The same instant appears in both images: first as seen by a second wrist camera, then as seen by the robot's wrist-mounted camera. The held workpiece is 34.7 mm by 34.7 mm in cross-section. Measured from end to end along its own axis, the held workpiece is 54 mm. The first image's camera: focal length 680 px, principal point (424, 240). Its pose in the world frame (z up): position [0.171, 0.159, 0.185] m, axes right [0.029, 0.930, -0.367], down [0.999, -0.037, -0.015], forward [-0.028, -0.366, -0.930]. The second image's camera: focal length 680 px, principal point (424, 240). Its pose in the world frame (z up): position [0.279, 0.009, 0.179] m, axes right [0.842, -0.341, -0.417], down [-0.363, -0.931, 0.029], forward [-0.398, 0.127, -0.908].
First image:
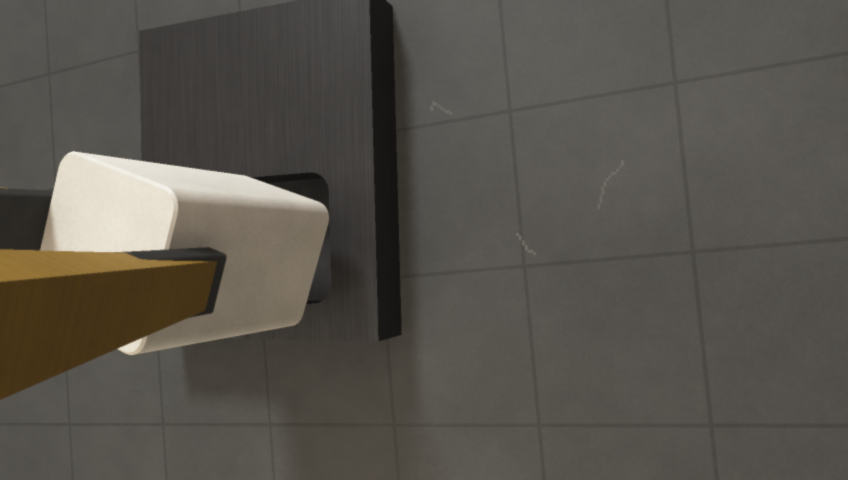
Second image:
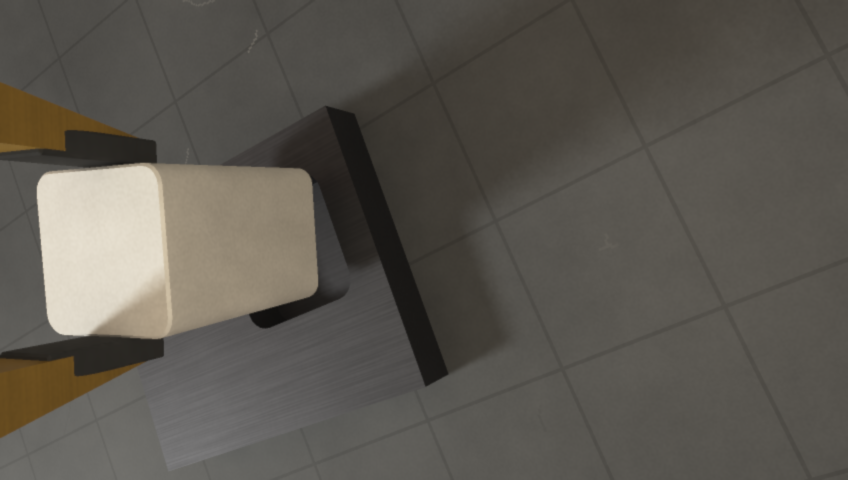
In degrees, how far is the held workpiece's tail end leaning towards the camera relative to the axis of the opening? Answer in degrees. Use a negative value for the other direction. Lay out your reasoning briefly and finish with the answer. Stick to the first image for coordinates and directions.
Tip at (266, 249)
50 mm back along its center line: (116, 250)
If it were straight, that would be at (125, 248)
The difference has a component of 9.9 px away from the camera
At about 3.68 px/mm, that's 9.9 / 3.68 = 2.7 mm
Its tail end leans asin(2.7 / 50) = 3° that way, so its tip points towards the camera
Final answer: -3

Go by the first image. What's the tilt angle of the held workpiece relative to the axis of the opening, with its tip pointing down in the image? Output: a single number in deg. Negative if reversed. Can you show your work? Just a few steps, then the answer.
Tip at (266, 249)
50 mm back along its center line: (116, 250)
If it were straight, that would be at (125, 248)
The difference has a component of 2.3 px down in the image
At about 4.8 px/mm, that's 2.3 / 4.8 = 0.5 mm
Its tail end leans asin(0.5 / 50) = 1° that way, so its tip points up in the image
Final answer: -1

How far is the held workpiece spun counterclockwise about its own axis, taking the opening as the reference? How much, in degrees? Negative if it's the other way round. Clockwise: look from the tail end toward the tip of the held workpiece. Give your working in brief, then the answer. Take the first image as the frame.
Across its tip, its midline runs from (251, 306) to (281, 190)
Matched to the opening, that would run from (267, 310) to (264, 188)
So it's rolled about 20° clockwise
Final answer: -20

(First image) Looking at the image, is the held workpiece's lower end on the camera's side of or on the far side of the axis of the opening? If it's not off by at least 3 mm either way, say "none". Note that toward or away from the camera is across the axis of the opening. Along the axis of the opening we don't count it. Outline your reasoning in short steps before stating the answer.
The first image: tip at (266, 249), opening at (273, 239)
The second image: tip at (262, 234), opening at (283, 252)
Let g be the gap along the axis, d the offset away from the first image's camera, and s the offset downward in the first image
s ≈ 2.8 mm
In the first image it looks 1.9 mm out along the axis: 0.56 g + 0.83 d - 0.01 s = 1.9
In the second image it looks 5.2 mm out along the axis: 0.59 g - 0.2 d - 0.78 s = 5.2
Solving: g = 10.8 mm, d = -5.0 mm
Final answer: Camera's side
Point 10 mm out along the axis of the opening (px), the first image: (253, 238)
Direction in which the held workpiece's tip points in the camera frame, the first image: [0.42, 0.01, 0.91]
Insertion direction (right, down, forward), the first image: [0.37, 0.02, 0.93]
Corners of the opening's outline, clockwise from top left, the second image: (217, 217), (312, 167), (356, 292), (255, 333)
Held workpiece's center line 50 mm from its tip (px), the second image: (116, 251)
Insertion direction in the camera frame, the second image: [0.42, -0.03, 0.91]
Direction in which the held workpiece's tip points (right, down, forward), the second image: [0.39, -0.08, 0.92]
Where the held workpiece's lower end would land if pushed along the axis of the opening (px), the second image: (285, 233)
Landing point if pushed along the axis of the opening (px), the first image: (287, 249)

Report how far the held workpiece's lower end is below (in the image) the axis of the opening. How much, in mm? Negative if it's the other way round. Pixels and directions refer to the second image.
-5.5

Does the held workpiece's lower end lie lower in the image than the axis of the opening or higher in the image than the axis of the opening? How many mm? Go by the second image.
Higher, 5.5 mm
